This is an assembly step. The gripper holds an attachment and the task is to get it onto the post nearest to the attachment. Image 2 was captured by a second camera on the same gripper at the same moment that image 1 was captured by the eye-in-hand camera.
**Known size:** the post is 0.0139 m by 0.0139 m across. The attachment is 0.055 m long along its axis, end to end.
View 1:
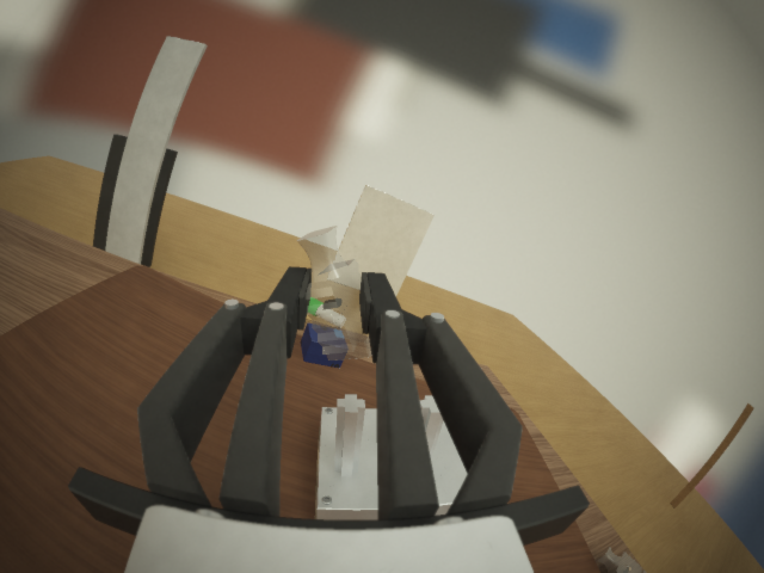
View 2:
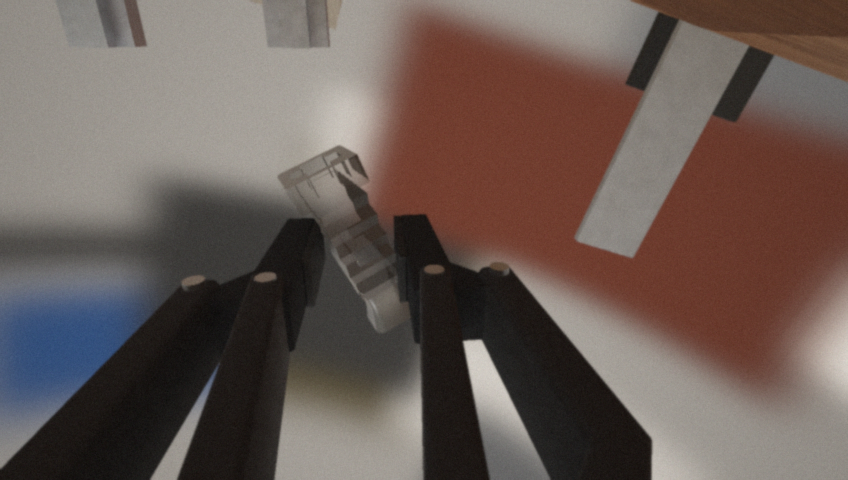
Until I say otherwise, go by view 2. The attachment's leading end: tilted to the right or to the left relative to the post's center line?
left
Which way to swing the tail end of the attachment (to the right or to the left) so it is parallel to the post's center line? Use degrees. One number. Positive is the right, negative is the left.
-21
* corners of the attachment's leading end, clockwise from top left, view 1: (341, 337), (380, 332), (371, 357), (327, 361)
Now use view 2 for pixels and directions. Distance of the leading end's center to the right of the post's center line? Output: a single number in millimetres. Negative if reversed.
0.8
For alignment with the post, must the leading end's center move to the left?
yes
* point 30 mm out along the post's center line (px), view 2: (312, 168)
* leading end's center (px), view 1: (354, 346)
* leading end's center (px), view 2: (315, 165)
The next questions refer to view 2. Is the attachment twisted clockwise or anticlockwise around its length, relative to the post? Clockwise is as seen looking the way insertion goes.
clockwise
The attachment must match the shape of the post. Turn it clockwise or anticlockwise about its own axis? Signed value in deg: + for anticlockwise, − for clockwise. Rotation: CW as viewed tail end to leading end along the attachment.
18
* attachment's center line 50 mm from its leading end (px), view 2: (384, 300)
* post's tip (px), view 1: (351, 403)
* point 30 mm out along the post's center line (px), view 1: (355, 353)
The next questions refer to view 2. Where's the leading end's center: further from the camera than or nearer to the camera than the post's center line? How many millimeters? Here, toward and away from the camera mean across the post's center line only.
further, 5.0 mm
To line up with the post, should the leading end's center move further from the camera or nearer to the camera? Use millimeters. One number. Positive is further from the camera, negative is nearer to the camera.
-5.0
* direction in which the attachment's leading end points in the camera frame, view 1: [0.25, 0.91, 0.34]
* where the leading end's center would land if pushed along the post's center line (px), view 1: (350, 396)
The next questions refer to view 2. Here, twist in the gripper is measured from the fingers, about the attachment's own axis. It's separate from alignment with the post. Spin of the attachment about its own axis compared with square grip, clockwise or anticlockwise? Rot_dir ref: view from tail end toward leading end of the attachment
clockwise
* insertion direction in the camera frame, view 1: [-0.11, 0.94, 0.33]
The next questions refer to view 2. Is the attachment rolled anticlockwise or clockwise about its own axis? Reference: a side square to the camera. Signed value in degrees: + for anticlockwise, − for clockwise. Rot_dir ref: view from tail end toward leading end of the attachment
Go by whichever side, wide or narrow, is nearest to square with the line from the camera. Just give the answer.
-5
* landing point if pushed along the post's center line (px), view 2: (303, 46)
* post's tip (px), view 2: (300, 47)
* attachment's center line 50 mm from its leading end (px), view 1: (321, 245)
